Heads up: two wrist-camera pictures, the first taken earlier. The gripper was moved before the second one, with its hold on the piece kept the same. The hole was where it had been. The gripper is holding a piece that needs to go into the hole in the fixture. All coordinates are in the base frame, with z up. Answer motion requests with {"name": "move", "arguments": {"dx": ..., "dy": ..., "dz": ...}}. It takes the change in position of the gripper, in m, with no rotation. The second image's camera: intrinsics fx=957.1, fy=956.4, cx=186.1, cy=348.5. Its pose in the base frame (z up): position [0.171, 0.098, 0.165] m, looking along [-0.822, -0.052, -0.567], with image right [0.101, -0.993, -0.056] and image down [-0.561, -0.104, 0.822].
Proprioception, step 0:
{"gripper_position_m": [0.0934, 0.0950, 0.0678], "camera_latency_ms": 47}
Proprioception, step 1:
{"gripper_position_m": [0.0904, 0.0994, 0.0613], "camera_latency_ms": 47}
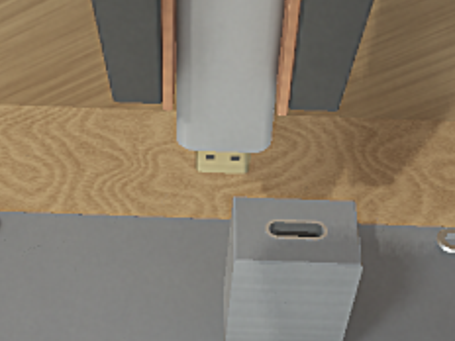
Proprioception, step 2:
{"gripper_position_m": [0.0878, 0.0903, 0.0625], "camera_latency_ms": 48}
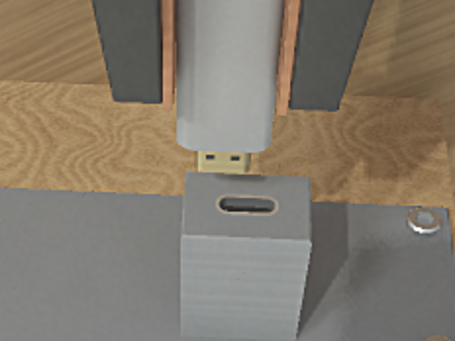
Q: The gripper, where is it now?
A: [0.0878, 0.0903, 0.0625]
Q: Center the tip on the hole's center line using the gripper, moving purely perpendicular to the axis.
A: {"name": "move", "arguments": {"dx": 0.0004, "dy": -0.0041, "dz": 0.0004}}
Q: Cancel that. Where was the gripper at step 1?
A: [0.0904, 0.0994, 0.0613]
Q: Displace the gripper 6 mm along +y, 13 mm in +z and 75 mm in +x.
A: {"name": "move", "arguments": {"dx": 0.0750, "dy": 0.0060, "dz": 0.0130}}
